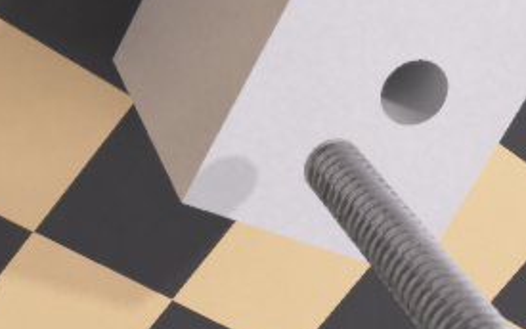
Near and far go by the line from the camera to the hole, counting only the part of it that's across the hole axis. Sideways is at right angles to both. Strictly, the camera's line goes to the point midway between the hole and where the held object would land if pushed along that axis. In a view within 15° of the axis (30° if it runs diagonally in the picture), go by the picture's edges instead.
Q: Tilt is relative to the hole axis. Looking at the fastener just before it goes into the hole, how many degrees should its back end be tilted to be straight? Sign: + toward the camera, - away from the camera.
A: +2°
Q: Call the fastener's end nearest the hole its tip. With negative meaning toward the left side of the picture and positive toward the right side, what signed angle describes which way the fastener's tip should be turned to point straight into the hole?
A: +3°
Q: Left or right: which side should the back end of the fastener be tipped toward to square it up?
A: Left
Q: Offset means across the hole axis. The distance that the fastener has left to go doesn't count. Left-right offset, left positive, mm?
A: 10.7 mm
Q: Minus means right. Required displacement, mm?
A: -10.7 mm
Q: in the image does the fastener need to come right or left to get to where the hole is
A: right
